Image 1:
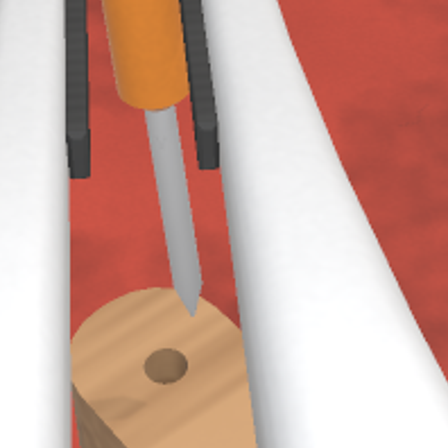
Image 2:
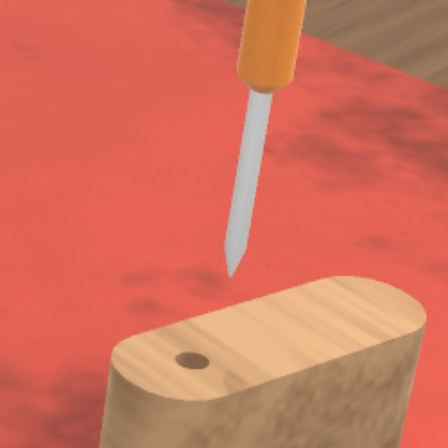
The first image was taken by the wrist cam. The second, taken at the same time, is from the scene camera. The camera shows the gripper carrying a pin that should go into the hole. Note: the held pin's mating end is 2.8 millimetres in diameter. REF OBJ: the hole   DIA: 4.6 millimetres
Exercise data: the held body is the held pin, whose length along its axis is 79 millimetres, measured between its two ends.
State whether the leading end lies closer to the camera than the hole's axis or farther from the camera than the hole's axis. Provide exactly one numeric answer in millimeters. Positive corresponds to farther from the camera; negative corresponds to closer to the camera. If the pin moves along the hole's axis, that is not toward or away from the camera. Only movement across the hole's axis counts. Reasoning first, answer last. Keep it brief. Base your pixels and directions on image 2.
Image 2: leading end at (230, 275), hole at (192, 360)
Image 1: leading end at (192, 315), hole at (165, 366)
Let g be the gap along the axis, d the offset away from image 2's camera, and s the offset to the right in image 2
s ≈ 3.2 mm
In image 2 it looks 11.7 mm out along the axis: 0.88 g + 0.48 d = 11.7
In image 1 it looks 3.2 mm across the axis (right is positive): 0.97 d - 0.24 s = 3.2
Solving: g = 11.1 mm, d = 4.1 mm
Final answer: 4.1
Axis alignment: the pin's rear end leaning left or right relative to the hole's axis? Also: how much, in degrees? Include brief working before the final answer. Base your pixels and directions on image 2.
Leading end at (230, 275)
30 mm back along its center line: (266, 64)
If it were straight, that would be at (265, 59)
The difference has a component of 1.7 px right
At about 8.17 px/mm, that's 1.7 / 8.17 = 0.2 mm
Its rear end leans asin(0.2 / 30) = 0° that way
Final answer: 0°
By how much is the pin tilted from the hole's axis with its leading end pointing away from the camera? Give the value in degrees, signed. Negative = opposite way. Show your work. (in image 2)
If it were straight, the pin would be seen about 64° from end-on
It's seen about 61° from end-on
Its rear end leans 64 - 61 = 3° closer to the camera, so its leading end points farther from the camera
Final answer: 3
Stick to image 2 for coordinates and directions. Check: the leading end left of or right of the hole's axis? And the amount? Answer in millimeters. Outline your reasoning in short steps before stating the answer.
Leading end at (230, 275), hole at (192, 360)
Gap along the axis ≈ 11.1 mm
Pushed straight in, it lands at (218, 349)
Its miss has a component of 24.2 px right
Scale that way ≈ 7.6 px/mm
Offset = 24.2 / 7.6 = 3.2 mm
Final answer: 3.2 mm right
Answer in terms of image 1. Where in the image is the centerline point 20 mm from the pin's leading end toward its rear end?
(167, 157)
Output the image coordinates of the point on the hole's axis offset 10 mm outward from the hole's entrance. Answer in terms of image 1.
(158, 295)
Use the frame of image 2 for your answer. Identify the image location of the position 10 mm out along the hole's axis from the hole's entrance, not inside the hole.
(202, 293)
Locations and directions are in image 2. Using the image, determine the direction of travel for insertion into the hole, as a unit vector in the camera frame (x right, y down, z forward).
[-0.15, 0.86, 0.50]
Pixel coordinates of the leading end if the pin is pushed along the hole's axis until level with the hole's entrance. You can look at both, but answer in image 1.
(200, 394)
